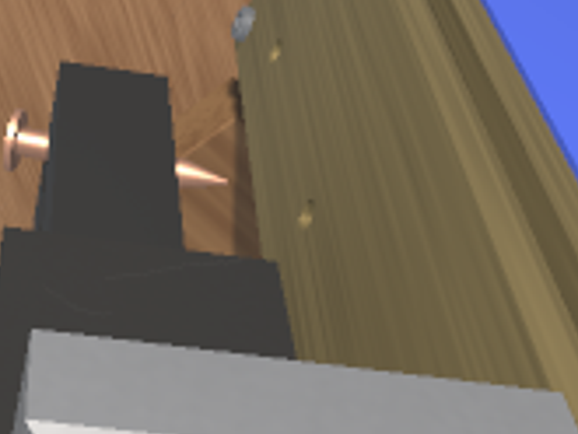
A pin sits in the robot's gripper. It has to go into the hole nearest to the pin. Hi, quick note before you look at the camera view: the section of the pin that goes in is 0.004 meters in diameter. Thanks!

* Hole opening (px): (306, 214)
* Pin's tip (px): (227, 182)
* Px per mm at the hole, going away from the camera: 2.6
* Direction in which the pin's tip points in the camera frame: [0.97, 0.20, -0.12]
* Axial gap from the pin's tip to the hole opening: 12 mm
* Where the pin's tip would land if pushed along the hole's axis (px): (308, 209)
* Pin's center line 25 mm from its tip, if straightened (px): (51, 124)

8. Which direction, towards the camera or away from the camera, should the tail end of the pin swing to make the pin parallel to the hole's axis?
Towards

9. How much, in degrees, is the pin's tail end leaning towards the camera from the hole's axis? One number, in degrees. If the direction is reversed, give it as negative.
-16

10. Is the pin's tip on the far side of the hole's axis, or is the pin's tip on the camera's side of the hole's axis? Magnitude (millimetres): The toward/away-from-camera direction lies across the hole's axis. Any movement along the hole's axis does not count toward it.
0 mm

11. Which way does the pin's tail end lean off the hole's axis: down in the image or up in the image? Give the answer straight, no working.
Down

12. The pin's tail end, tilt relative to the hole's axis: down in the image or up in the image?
Down
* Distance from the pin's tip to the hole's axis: 1 mm
